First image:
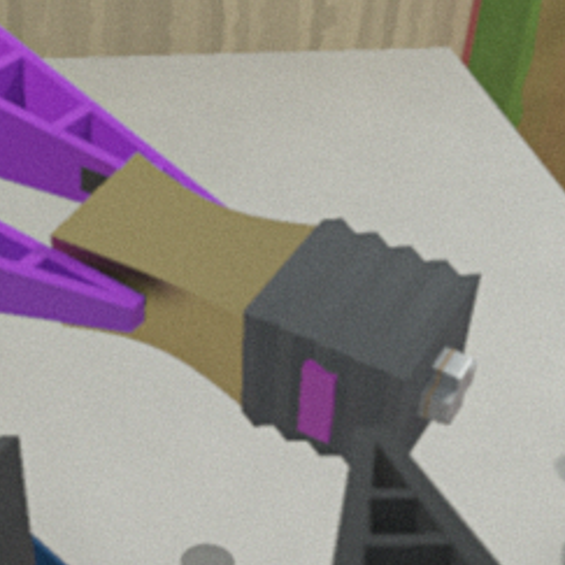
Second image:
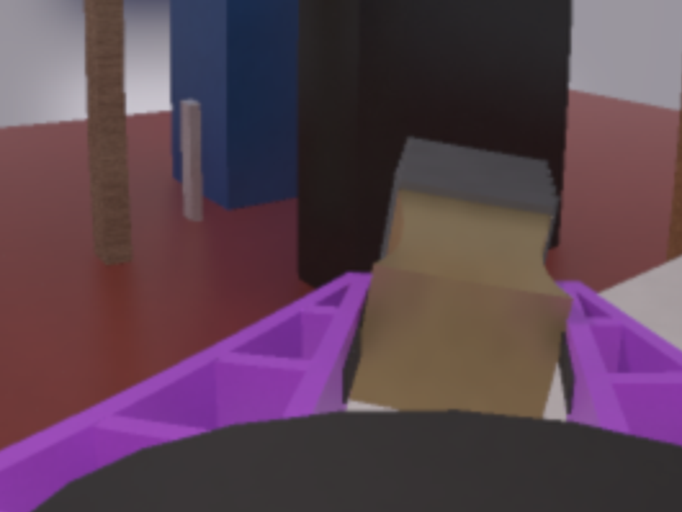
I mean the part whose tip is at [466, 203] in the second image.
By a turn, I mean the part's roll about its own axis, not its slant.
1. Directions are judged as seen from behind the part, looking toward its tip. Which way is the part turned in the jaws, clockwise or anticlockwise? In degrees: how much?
8 deg clockwise
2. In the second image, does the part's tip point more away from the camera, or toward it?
Away
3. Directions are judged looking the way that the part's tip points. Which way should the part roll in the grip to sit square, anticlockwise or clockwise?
Anticlockwise
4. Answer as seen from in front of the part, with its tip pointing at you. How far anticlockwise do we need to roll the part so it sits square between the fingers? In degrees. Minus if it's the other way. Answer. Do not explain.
-8
